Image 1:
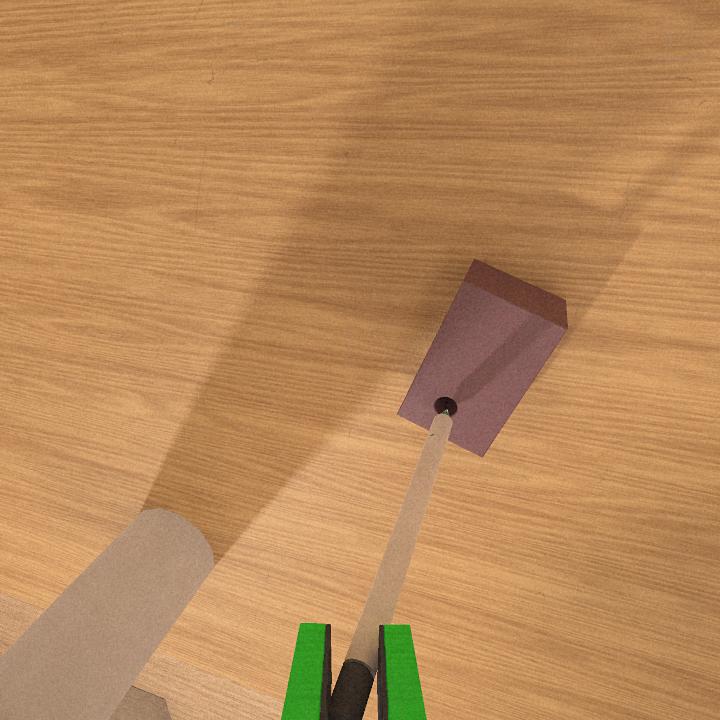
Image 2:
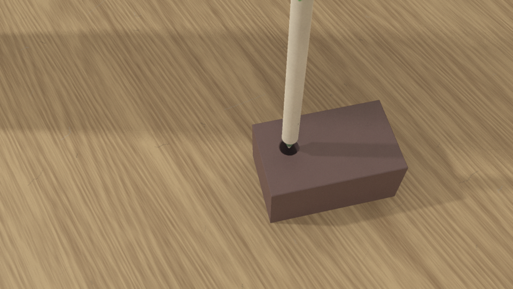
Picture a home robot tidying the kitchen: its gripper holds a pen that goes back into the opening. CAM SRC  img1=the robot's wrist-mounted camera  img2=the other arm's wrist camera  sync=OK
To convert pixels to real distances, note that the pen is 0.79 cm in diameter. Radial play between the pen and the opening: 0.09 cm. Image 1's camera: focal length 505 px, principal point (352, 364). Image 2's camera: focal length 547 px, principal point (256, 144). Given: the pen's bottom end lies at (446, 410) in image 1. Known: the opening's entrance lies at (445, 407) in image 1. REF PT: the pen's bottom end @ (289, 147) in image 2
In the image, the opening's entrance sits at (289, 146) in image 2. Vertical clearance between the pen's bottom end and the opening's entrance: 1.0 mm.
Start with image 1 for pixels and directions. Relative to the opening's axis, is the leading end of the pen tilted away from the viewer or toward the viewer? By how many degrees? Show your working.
If it were straight, the pen would be seen about 33° from end-on
It's seen about 33° from end-on
Its tail end leans 33 - 33 = 0°
Final answer: 0 deg

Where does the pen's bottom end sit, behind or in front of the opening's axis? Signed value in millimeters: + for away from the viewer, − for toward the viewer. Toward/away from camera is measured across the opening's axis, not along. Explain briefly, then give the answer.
Image 1: leading end at (446, 410), opening at (445, 407)
Image 2: leading end at (289, 147), opening at (289, 146)
Let g be the gap along the axis, d the offset away from image 1's camera, and s the offset to the right in image 1
s ≈ 0.9 mm
In image 1 it looks 1.0 mm out along the axis: 0.54 g + 0.84 d = 1.0
In image 2 it looks -0.4 mm out along the axis: 0.51 g - 0.4 d - 0.76 s = -0.4
Solving: g = 1.0 mm, d = 0.6 mm
Final answer: 0.6

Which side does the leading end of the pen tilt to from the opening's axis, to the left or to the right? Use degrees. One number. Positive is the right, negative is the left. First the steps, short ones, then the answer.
Leading end at (446, 410)
50 mm back along its center line: (422, 483)
If it were straight, that would be at (422, 483)
The difference has a component of 0.0 px to the right
At about 2.94 px/mm, that's 0.0 / 2.94 = 0.0 mm
Its tail end leans asin(0.0 / 50) = 0° that way
Final answer: 0
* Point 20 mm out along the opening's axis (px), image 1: (436, 432)
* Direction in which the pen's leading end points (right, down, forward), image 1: [0.33, -0.44, 0.84]
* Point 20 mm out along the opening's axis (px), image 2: (291, 125)
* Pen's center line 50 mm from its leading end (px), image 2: (294, 87)
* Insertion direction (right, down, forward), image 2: [0.01, 0.52, 0.86]
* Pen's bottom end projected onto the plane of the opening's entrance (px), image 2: (289, 148)
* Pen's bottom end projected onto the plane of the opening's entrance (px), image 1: (447, 408)
